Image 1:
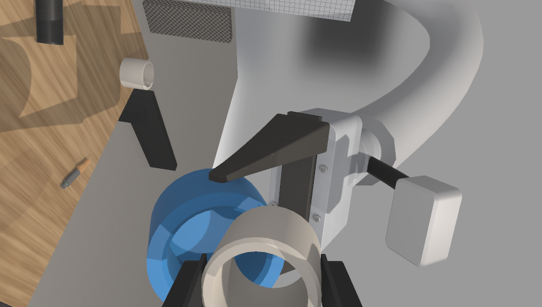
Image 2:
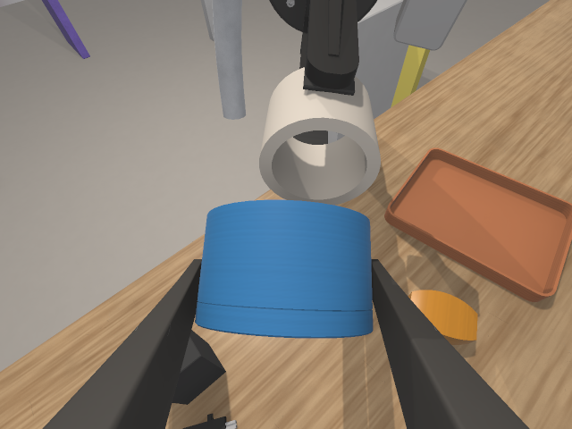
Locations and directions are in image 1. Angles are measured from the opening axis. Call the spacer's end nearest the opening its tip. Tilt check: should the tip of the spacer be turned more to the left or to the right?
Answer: left

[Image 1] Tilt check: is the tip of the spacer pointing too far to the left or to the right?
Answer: right

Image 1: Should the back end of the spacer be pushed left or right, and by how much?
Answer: Right, 20°

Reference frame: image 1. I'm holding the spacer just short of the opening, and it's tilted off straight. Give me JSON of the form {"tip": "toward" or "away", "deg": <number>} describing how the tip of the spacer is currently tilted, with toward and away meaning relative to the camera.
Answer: {"tip": "away", "deg": 10}

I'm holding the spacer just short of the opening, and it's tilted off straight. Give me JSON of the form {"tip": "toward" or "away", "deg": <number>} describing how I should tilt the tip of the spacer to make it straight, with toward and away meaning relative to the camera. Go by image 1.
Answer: {"tip": "toward", "deg": 10}

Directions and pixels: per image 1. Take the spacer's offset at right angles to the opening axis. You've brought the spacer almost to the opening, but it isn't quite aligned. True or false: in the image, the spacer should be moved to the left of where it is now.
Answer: True

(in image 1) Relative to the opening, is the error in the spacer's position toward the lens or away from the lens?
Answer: Toward the lens

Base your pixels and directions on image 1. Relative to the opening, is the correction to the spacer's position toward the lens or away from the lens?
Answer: Away from the lens

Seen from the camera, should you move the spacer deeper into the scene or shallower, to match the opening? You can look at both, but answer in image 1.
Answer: Deeper
